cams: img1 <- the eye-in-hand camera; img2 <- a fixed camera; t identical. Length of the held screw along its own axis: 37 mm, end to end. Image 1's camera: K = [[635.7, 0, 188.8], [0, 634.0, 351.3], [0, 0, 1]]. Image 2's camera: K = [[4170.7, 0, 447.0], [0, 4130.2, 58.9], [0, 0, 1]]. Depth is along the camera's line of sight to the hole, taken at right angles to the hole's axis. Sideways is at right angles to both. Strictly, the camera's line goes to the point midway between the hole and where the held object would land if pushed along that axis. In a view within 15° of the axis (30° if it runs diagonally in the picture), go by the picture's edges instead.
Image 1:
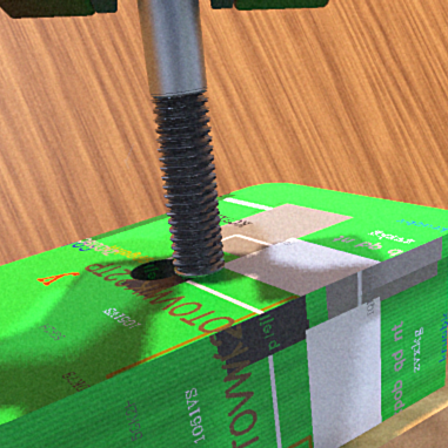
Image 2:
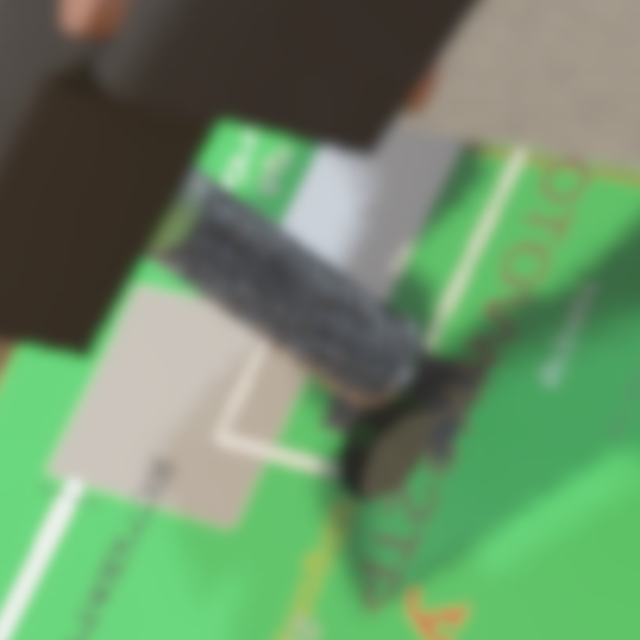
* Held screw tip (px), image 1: [199, 268]
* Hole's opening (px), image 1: [158, 269]
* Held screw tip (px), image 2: [382, 362]
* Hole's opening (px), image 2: [383, 446]
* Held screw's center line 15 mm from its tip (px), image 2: [212, 240]
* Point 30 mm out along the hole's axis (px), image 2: [28, 205]
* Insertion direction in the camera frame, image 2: [0.60, 0.48, 0.64]
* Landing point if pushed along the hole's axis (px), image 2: [384, 364]
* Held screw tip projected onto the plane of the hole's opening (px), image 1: [200, 270]
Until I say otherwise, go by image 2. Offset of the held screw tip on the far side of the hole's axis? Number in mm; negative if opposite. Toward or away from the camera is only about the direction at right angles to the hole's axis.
4
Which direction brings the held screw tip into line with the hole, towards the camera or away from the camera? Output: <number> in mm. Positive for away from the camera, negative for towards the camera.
-4
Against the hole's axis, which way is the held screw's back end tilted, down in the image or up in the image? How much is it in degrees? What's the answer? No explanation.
Up, 1°
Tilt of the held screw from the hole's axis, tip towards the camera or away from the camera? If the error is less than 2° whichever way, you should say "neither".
neither
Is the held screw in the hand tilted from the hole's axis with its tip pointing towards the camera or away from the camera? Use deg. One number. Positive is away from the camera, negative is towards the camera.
-2
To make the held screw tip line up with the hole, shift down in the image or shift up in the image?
Down
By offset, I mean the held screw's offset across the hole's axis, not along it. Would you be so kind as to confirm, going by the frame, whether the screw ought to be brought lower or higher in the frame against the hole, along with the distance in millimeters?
Lower, 4 mm
